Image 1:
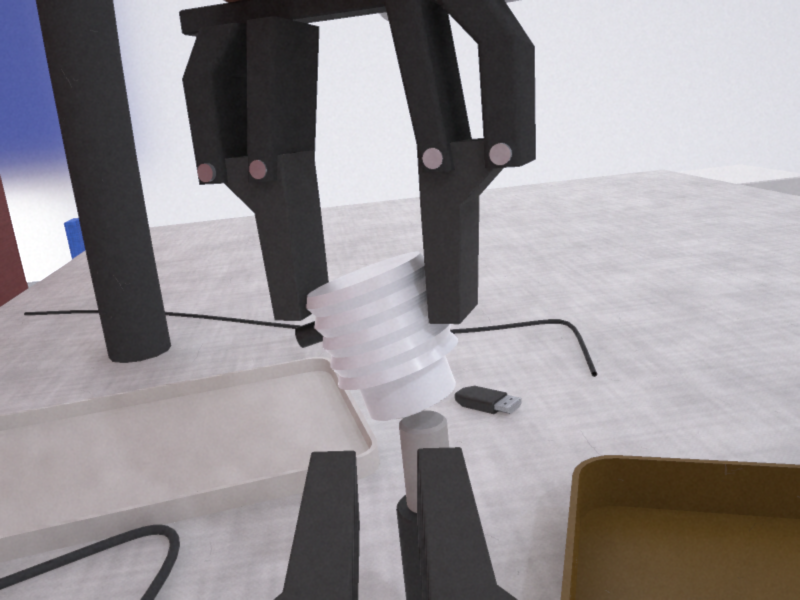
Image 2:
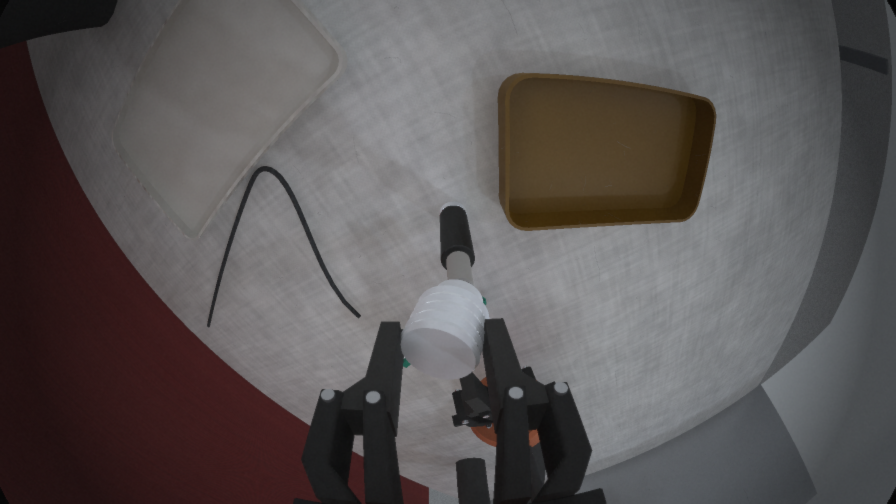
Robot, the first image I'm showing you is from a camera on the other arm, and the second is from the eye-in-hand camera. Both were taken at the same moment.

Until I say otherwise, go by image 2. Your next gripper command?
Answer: Swing the held cover's tail end 17 deg right and 3 deg to the far side, pivoting on its leading end. Shift the held cover 1.9 mm right and 0.9 mm to the near side. Then push it straight on.
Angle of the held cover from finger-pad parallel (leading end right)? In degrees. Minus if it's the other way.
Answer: 17
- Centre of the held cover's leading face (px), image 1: (412, 399)
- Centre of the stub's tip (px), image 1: (422, 419)
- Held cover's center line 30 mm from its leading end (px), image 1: (372, 295)
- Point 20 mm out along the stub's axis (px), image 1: (416, 349)
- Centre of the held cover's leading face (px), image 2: (458, 299)
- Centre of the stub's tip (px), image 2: (461, 289)
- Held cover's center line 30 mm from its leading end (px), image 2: (441, 345)
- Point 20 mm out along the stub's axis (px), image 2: (464, 318)
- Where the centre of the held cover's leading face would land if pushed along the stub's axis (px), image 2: (457, 291)
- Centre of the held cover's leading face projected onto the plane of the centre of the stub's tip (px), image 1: (415, 421)
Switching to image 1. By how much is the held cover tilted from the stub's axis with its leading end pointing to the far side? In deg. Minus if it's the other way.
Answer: -7
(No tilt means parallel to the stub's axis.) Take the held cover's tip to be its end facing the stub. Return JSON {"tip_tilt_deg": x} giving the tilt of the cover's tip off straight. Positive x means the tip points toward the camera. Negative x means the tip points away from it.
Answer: {"tip_tilt_deg": 7}
